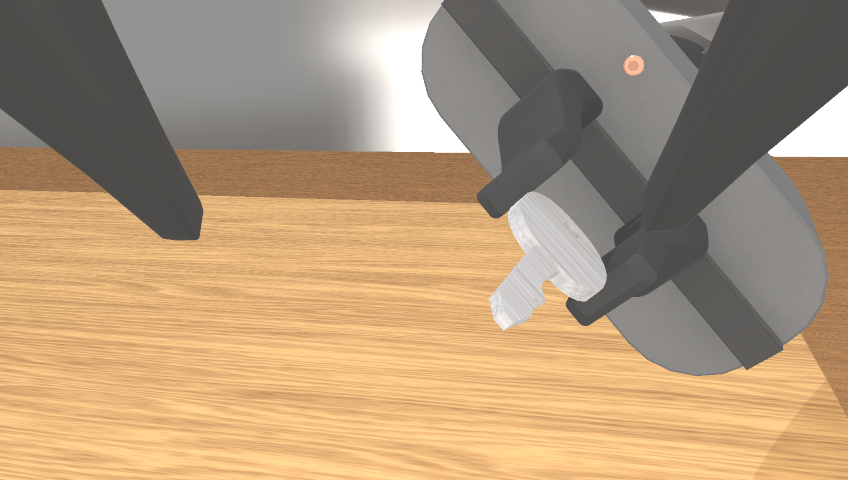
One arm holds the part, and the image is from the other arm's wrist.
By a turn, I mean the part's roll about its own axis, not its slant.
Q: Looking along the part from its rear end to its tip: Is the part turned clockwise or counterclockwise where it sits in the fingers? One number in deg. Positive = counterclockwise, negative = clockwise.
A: -2
